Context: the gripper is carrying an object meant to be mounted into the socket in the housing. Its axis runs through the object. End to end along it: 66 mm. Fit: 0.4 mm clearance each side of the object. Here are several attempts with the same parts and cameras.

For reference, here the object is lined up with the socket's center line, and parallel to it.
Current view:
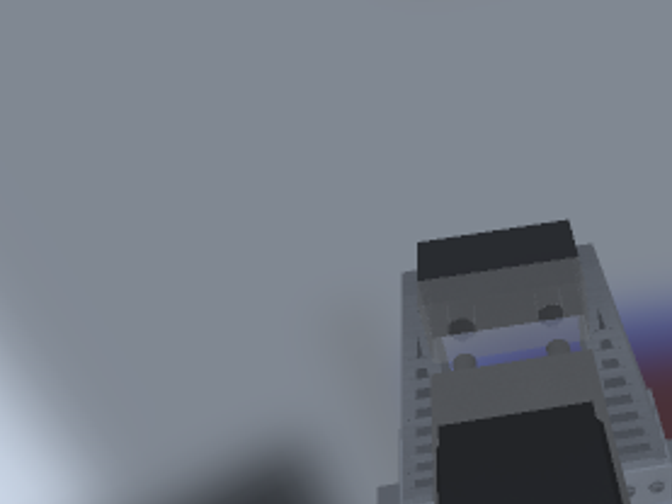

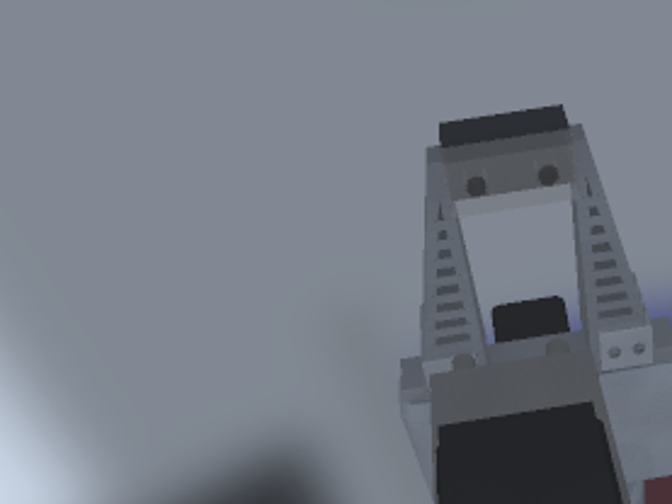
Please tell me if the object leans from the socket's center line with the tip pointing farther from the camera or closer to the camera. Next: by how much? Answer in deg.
0°

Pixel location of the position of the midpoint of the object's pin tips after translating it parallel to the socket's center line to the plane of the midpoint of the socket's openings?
(486, 187)
